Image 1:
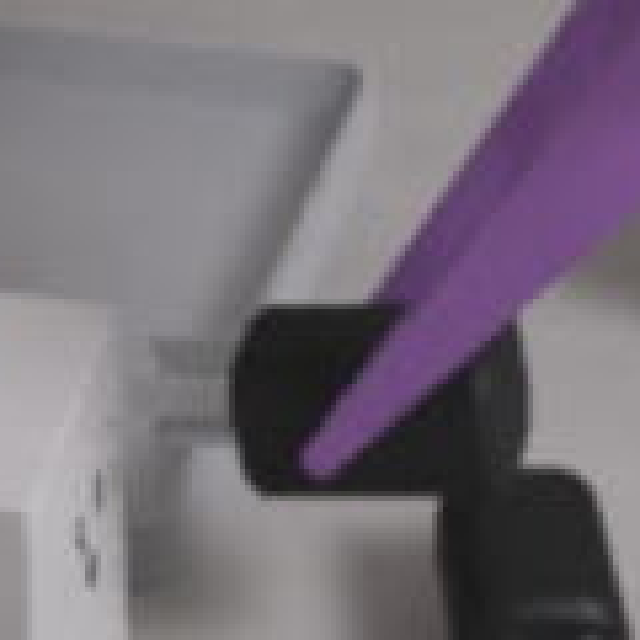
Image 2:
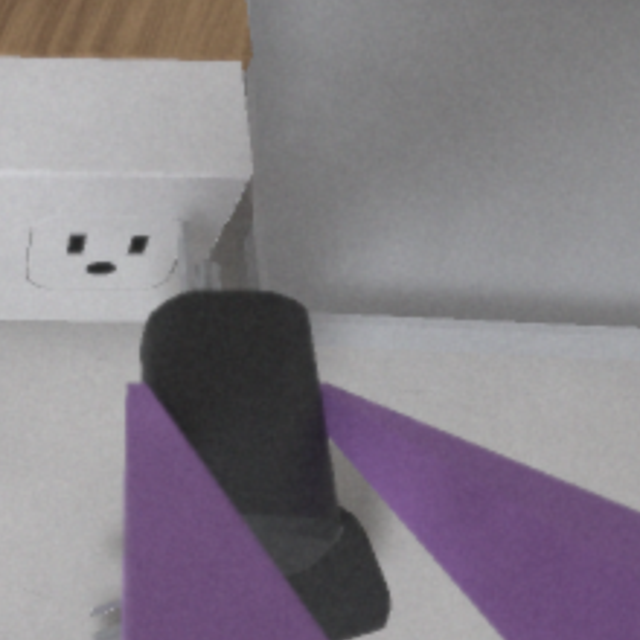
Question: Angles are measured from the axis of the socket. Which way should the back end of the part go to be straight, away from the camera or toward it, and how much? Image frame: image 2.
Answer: Away from the camera, 9.7 degrees.
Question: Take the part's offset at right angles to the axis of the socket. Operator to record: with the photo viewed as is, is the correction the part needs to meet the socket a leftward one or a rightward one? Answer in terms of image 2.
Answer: Leftward
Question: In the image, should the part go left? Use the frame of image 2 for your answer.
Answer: Yes
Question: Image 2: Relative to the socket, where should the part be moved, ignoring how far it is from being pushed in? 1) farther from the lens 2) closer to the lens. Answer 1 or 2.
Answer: 1
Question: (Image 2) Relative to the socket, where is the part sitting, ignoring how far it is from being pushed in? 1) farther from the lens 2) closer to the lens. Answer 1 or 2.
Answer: 2
